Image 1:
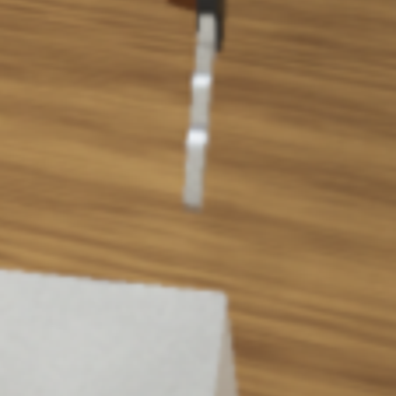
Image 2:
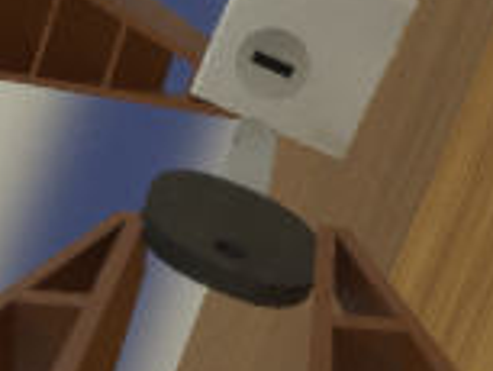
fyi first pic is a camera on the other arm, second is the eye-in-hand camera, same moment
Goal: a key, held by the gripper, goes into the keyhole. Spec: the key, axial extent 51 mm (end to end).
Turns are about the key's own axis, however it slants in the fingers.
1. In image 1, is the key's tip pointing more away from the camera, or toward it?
toward
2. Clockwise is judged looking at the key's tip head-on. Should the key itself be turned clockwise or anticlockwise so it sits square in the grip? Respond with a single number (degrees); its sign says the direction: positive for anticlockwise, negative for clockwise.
-20
